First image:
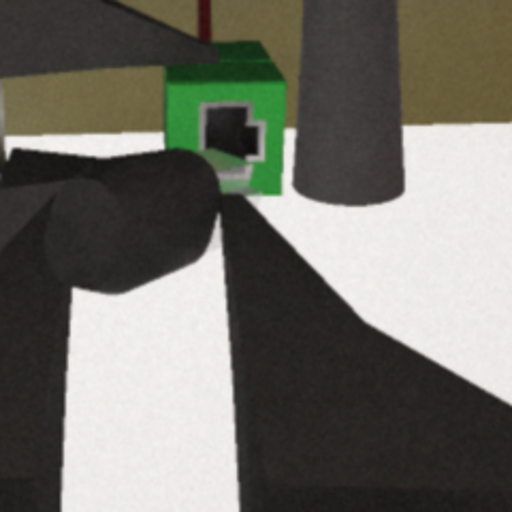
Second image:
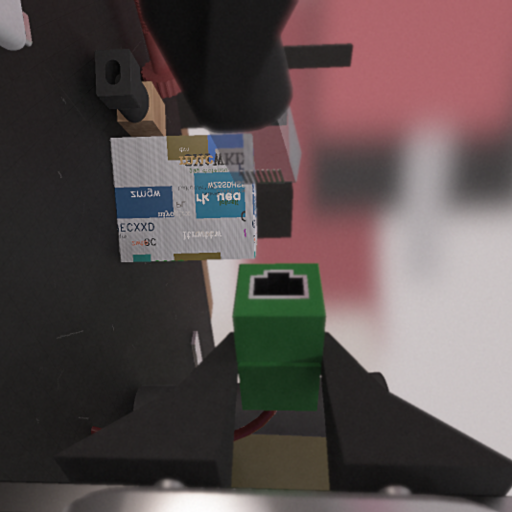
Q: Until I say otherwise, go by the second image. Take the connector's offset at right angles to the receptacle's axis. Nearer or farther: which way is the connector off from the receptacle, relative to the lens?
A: Nearer

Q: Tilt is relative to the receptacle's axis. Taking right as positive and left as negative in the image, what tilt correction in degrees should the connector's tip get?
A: -13°

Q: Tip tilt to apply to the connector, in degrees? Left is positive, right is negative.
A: +13°

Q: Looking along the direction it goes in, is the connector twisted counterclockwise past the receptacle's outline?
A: No.

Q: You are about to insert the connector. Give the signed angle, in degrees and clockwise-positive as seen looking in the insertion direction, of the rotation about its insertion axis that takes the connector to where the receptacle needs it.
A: -13°

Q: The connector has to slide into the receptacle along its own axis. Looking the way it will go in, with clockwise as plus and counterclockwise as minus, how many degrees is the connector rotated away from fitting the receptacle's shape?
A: +13°

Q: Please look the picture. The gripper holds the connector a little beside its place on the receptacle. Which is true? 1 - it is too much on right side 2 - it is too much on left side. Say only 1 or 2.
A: 2

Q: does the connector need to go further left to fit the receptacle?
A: no

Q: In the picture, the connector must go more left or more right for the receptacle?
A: More right

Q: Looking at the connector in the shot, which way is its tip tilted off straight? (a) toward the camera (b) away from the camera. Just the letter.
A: b
